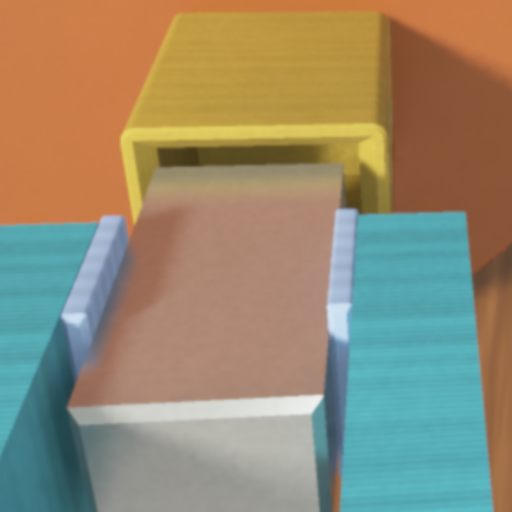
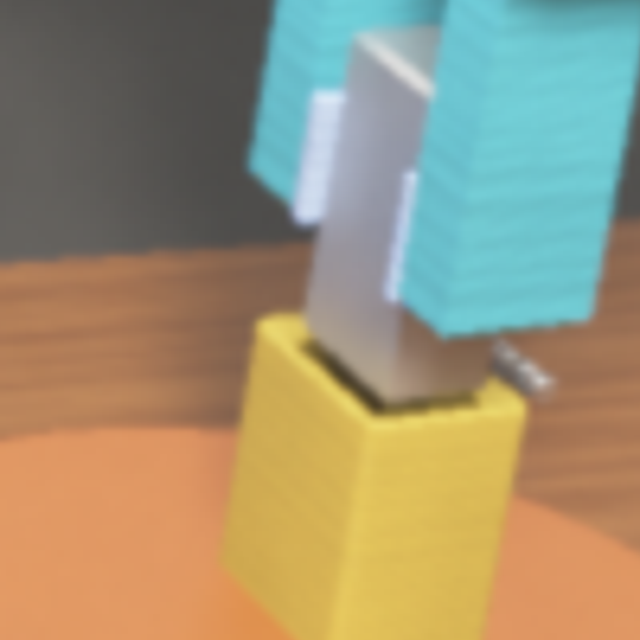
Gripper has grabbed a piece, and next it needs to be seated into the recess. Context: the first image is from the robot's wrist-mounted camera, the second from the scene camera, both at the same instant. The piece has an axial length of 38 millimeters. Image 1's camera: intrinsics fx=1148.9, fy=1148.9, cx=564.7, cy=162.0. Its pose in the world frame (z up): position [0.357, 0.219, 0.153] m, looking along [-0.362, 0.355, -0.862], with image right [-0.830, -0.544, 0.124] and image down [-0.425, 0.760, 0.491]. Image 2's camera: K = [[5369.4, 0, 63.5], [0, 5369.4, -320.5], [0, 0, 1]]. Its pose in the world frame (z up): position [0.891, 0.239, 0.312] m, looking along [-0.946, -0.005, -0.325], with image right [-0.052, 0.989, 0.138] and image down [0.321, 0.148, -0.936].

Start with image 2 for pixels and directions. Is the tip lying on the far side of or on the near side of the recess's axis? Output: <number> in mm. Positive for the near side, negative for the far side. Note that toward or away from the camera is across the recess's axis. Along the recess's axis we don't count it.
0.6
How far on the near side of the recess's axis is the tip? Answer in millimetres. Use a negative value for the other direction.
0.6
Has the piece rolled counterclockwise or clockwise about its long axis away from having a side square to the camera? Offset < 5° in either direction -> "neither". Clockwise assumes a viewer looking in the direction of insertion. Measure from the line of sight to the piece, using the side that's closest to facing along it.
Counterclockwise
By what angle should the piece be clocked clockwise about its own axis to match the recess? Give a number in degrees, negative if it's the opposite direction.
0
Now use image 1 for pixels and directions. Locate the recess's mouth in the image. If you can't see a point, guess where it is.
(263, 216)
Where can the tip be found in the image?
(257, 215)
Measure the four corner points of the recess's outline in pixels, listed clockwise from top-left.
(153, 156), (357, 151), (364, 271), (171, 277)
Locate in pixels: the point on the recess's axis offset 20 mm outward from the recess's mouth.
(240, 332)
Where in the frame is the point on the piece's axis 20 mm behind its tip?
(233, 331)
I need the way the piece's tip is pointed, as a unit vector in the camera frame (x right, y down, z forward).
[-0.12, -0.49, 0.86]
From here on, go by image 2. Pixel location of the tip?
(392, 363)
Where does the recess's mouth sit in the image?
(391, 362)
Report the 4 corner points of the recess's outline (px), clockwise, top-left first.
(289, 328), (401, 315), (494, 397), (381, 411)
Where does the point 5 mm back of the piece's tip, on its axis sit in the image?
(399, 324)
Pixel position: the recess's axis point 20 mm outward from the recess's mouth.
(419, 203)
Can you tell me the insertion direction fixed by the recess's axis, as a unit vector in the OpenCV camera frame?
[-0.14, 0.94, 0.32]
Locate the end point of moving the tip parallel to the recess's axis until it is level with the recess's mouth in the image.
(392, 365)
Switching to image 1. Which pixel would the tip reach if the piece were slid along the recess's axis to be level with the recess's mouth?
(257, 214)
